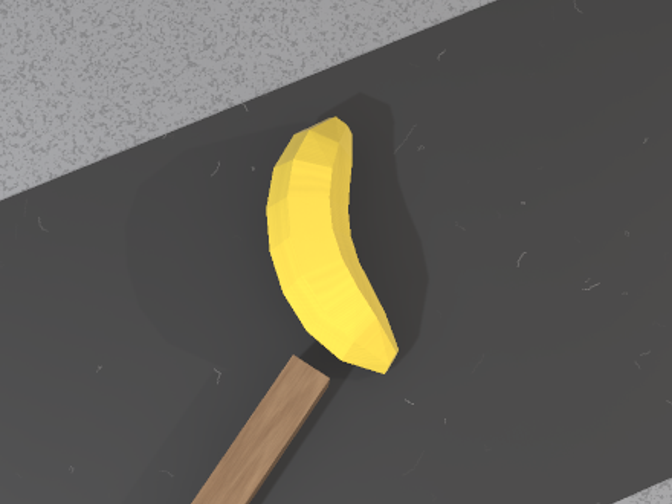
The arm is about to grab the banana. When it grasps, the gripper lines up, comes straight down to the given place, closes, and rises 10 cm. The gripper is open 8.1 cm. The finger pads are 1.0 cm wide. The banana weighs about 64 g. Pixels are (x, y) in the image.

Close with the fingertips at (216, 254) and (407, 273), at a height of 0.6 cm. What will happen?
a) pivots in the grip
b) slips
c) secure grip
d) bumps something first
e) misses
c
